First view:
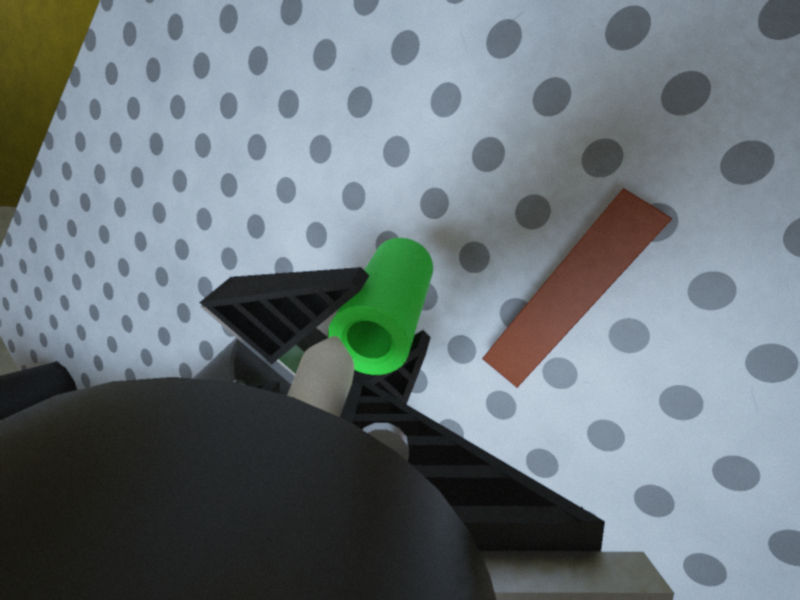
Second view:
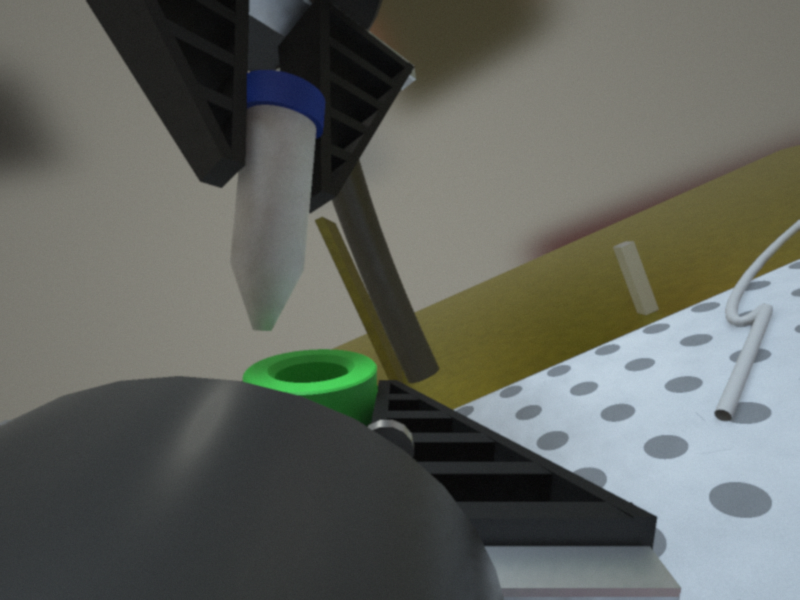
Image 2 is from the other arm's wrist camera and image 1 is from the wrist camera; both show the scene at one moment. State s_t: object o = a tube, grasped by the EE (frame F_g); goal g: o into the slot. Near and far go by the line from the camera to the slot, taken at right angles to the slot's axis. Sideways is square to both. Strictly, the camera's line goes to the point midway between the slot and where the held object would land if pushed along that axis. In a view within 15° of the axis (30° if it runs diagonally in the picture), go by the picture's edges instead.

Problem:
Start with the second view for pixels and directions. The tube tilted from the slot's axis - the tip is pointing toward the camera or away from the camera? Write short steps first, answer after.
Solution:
If it were straight, the tube would be seen about 77° from end-on
It's seen about 88° from end-on
Its back end leans 88 - 77 = 11° away from the camera, so its tip points toward the camera
So: toward
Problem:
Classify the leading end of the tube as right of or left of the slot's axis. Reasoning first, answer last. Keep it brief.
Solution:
Tip at (262,330), slot at (312,367)
Gap along the axis ≈ 8.2 mm
Pushed straight in, it lands at (264,369)
Its miss has a component of 47.7 px left
Scale that way ≈ 5.08 px/mm
Offset = 47.7 / 5.08 = 9.4 mm
So: left
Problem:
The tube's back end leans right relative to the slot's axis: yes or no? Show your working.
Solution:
Tip at (262,330)
30 mm back along its center line: (275,183)
If it were straight, that would be at (252,174)
The difference has a component of 20.9 px right
At about 5.39 px/mm, that's 20.9 / 5.39 = 3.9 mm
Its back end leans asin(3.9 / 30) = 7° that way, so its tip points left
So: yes
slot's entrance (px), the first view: (367,342)
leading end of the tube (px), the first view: (334,341)
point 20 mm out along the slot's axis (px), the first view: (348,385)
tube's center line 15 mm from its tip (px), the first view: (326,370)
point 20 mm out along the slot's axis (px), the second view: (308,270)
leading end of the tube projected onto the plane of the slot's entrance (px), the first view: (343,325)
